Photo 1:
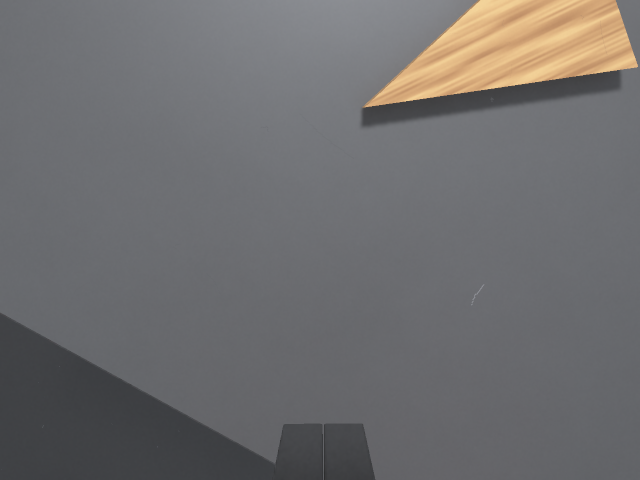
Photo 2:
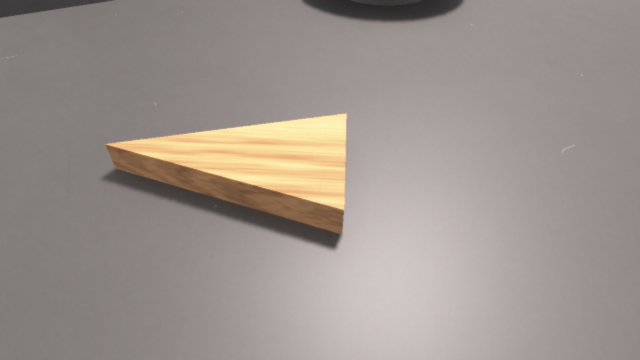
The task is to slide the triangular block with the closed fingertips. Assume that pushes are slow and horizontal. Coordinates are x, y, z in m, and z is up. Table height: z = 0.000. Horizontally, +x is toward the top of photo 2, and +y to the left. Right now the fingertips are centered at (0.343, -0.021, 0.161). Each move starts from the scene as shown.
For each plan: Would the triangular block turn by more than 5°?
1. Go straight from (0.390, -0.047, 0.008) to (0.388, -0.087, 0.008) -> No
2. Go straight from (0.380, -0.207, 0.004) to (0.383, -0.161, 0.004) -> No
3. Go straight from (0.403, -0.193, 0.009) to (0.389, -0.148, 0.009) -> No
